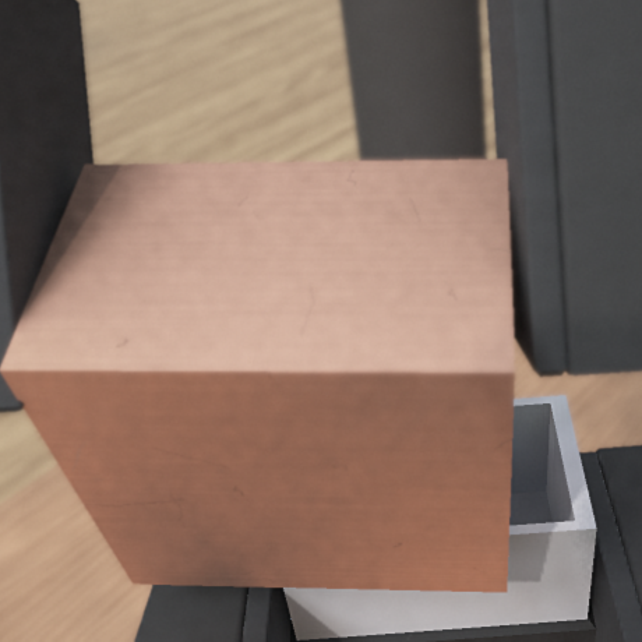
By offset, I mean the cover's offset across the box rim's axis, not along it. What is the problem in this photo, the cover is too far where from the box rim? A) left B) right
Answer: A

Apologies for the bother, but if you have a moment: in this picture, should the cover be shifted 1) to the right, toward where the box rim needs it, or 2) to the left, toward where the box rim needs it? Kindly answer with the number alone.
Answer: 1

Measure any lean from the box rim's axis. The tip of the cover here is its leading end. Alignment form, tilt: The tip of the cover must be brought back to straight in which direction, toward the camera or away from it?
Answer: The tip must be brought back 7.5° toward the camera.

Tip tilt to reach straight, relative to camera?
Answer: 7.5° toward the camera.

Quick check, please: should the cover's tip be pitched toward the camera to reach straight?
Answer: Yes

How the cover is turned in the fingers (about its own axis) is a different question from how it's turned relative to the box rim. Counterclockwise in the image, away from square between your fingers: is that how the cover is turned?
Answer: No

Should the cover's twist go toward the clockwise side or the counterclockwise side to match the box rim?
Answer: counterclockwise

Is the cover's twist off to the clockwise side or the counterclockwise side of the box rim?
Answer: clockwise

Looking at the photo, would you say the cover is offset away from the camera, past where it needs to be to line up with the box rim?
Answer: No

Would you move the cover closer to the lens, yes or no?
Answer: No

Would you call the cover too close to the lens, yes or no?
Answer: Yes
